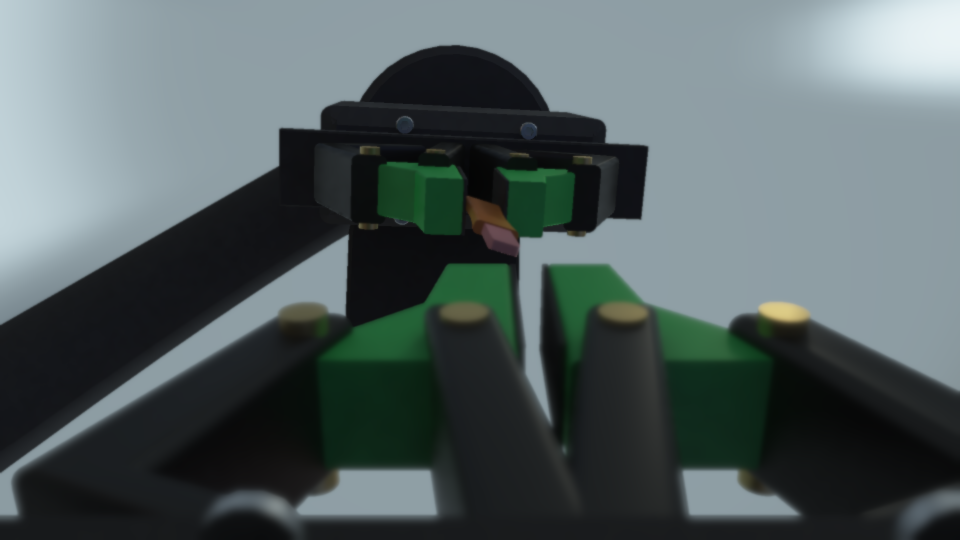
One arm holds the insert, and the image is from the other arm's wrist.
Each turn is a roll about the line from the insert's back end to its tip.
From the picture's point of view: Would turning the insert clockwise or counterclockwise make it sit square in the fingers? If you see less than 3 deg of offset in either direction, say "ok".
Counterclockwise

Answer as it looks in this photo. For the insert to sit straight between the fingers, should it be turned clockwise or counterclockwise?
Counterclockwise

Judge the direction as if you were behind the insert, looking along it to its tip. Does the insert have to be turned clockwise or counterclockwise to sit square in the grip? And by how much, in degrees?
Clockwise, 15 deg

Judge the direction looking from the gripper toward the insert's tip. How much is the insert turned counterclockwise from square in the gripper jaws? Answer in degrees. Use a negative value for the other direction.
15
